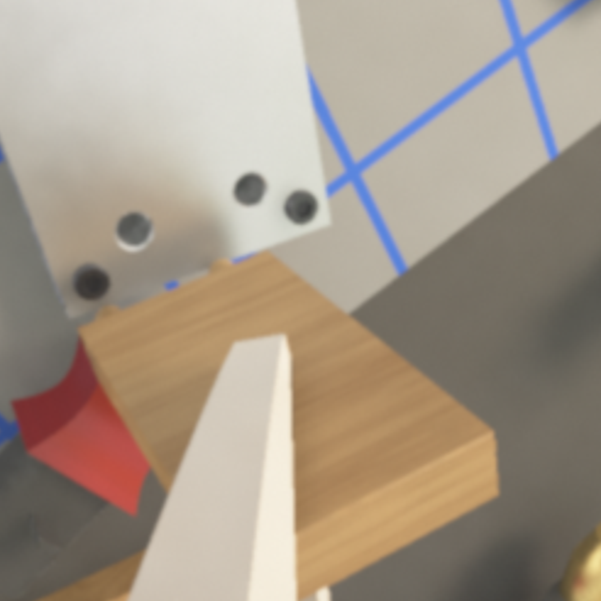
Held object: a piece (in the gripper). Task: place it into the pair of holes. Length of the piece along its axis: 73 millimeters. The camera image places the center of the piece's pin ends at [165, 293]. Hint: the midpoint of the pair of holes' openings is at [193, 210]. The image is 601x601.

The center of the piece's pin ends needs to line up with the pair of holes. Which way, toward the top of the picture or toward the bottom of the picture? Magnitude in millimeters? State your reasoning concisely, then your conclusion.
Tip at [165, 293], pair of holes at [193, 210]
Gap along the axis ≈ 1.4 mm
Pushed straight in, it lands at [163, 290]
Its miss has a component of 74.5 px toward the bottom of the picture
Scale that way ≈ 5.39 px/mm
Offset = 74.5 / 5.39 = 13.8 mm
So: 13.8 mm up

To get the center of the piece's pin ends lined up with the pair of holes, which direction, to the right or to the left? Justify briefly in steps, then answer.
Tip at [165, 293], pair of holes at [193, 210]
Gap along the axis ≈ 1.4 mm
Pushed straight in, it lands at [163, 290]
Its miss has a component of 37.0 px to the left
Scale that way ≈ 5.53 px/mm
Offset = 37.0 / 5.53 = 6.7 mm
So: Right

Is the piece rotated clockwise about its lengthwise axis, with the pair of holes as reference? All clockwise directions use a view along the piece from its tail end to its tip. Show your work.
Across its tip, its midline runs from [95, 323] to [232, 265]
Matched to the pair of holes, that would run from [94, 321] to [233, 267]
So it's rolled about 2° anticlockwise
So: No

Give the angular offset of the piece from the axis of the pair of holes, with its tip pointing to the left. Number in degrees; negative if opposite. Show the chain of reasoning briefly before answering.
Tip at [165, 293]
50 mm back along its center line: [288, 432]
If it were straight, that would be at [276, 436]
The difference has a component of 12.8 px to the right
At about 7.06 px/mm, that's 12.8 / 7.06 = 1.8 mm
Its tail end leans asin(1.8 / 50) = 2° that way, so its tip points to the left
So: +2

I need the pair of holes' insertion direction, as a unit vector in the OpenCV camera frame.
[-0.42, -0.49, 0.76]

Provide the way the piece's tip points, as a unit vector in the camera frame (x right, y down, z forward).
[-0.45, -0.48, 0.75]
